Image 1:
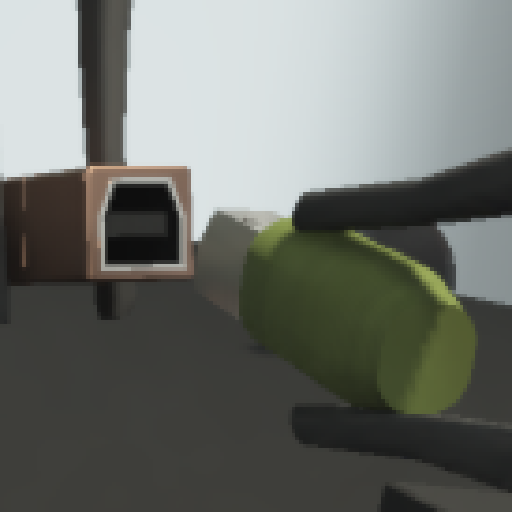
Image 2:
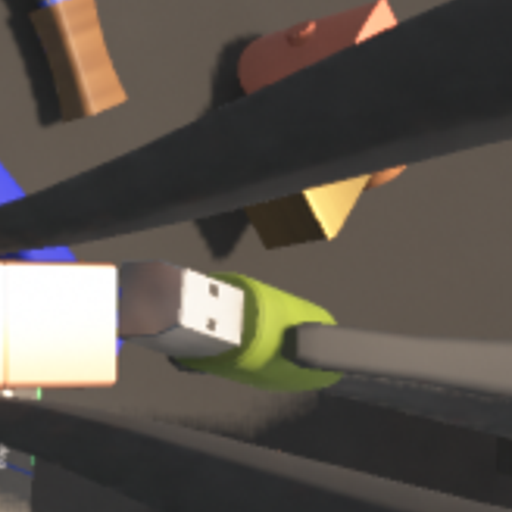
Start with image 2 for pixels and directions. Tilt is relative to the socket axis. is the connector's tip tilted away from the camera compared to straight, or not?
no

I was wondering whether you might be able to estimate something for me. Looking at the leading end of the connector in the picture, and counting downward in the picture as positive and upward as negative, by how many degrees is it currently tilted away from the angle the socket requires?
-10.5°

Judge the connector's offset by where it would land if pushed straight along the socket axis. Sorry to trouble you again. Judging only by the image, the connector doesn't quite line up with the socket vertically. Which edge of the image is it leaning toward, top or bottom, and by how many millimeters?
Top, 3 mm

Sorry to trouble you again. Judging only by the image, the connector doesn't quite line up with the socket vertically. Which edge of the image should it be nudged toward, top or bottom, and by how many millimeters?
Bottom, 3 mm

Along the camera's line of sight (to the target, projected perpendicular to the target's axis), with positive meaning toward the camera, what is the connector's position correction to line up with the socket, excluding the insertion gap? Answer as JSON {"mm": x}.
{"mm": 3}

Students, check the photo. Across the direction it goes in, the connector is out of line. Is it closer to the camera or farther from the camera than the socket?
Farther

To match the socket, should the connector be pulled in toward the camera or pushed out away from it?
Pulled in
